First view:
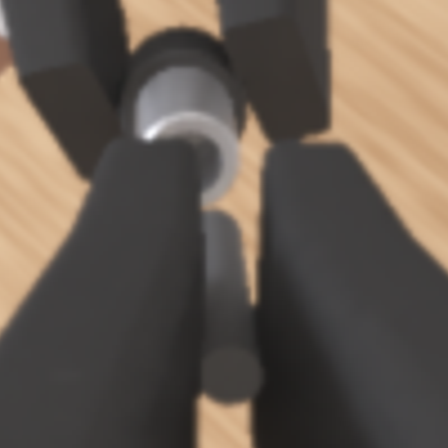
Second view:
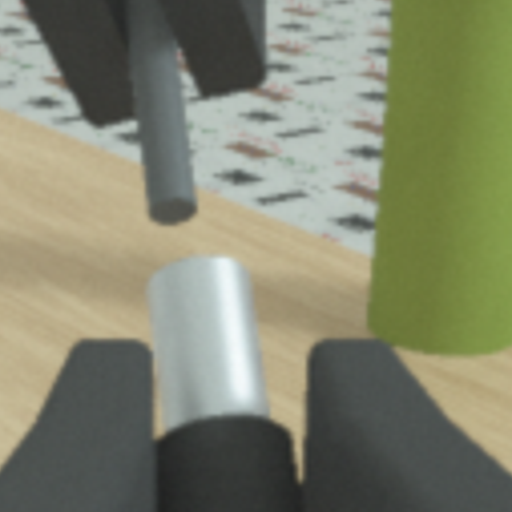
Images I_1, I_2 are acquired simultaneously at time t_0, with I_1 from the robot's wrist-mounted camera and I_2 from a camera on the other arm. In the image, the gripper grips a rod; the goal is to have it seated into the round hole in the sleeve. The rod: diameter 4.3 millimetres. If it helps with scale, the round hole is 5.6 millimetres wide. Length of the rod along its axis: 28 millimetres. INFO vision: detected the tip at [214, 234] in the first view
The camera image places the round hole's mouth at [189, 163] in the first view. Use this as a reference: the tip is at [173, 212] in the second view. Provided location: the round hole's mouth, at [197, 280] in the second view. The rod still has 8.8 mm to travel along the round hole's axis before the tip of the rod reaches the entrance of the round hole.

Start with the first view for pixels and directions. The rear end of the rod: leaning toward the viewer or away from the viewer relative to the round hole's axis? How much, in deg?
0°

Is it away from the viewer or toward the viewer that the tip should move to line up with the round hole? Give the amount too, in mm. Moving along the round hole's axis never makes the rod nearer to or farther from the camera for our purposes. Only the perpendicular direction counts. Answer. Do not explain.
Toward, 3 mm
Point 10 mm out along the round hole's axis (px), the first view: [193, 203]
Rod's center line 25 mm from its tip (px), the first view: [228, 360]
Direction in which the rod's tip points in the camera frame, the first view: [0.02, -0.40, 0.92]
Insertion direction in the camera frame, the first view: [0.02, -0.40, 0.92]
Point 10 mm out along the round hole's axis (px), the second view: [183, 176]
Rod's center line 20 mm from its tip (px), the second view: [149, 21]
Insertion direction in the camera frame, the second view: [0.08, 0.92, -0.38]
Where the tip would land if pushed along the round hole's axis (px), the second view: [184, 301]
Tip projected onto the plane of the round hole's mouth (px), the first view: [209, 198]
